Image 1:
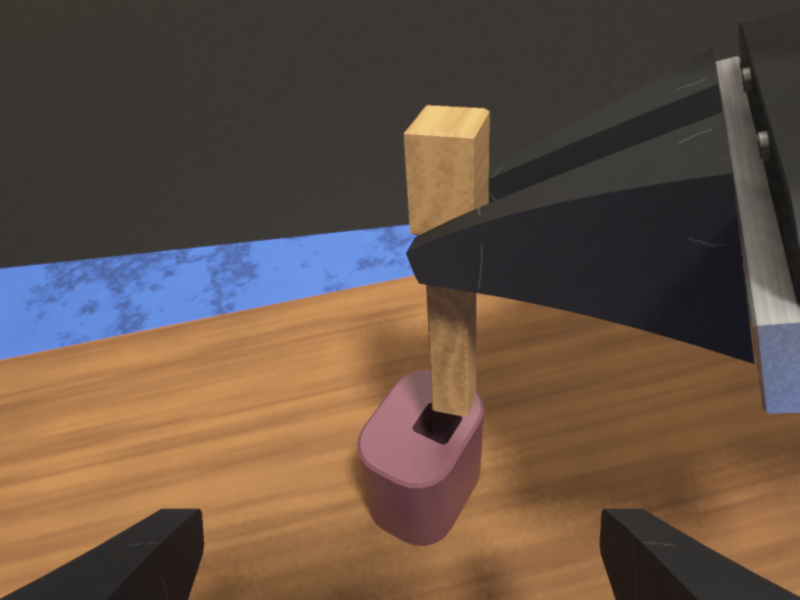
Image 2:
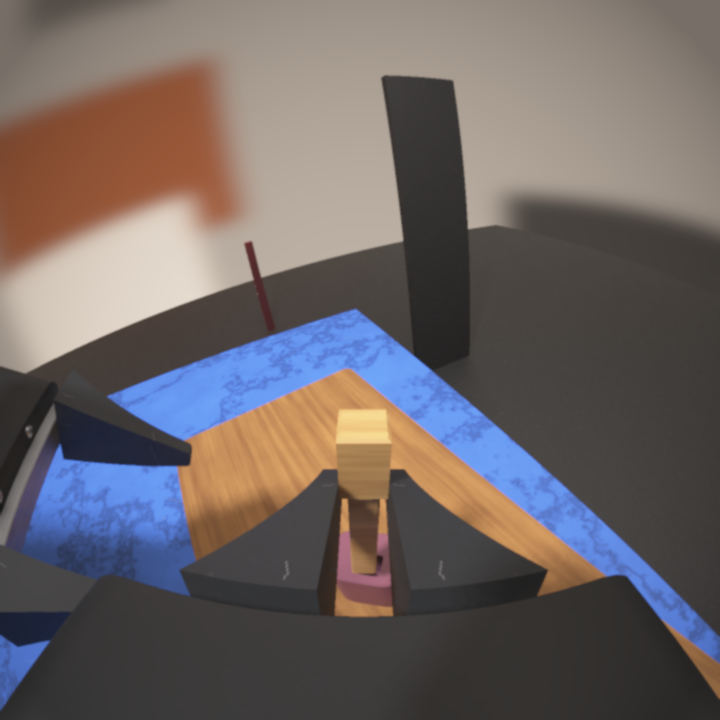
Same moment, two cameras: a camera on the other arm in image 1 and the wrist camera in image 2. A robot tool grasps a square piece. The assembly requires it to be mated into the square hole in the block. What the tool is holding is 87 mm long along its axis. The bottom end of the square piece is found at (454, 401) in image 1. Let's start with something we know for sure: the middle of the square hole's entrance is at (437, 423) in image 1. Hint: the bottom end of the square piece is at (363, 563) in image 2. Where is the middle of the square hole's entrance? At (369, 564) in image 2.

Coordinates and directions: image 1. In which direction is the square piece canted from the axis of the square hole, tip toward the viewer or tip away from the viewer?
toward

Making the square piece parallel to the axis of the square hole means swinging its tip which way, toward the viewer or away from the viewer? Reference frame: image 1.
away

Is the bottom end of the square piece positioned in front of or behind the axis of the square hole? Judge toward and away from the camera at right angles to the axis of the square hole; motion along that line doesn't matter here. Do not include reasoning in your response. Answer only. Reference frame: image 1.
in front

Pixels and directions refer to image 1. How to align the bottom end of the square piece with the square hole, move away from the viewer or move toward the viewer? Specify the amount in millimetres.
away, 2 mm

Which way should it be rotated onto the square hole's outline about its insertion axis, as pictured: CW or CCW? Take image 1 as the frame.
CW

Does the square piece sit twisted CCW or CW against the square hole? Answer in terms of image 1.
It sits twisted 13° CCW.

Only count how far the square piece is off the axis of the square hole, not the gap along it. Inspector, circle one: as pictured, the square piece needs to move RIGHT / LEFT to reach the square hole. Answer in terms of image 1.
Left

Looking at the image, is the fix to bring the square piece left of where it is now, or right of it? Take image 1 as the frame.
The fix is to bring it left.
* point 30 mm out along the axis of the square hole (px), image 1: (435, 362)
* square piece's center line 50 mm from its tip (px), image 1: (451, 259)
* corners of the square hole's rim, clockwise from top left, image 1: (429, 401), (464, 416), (445, 446), (410, 429)
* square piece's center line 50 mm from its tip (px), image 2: (363, 501)
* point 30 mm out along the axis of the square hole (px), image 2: (361, 538)
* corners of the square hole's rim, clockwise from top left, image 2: (360, 552), (384, 555), (379, 577), (354, 573)
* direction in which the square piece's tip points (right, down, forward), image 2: [0.00, 0.87, 0.49]
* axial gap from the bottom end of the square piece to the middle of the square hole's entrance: 15 mm
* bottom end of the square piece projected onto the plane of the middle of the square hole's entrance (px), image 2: (368, 574)
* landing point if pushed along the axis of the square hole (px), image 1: (454, 429)

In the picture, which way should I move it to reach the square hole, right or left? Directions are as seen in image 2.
right

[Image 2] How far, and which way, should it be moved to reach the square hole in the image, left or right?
2 mm right
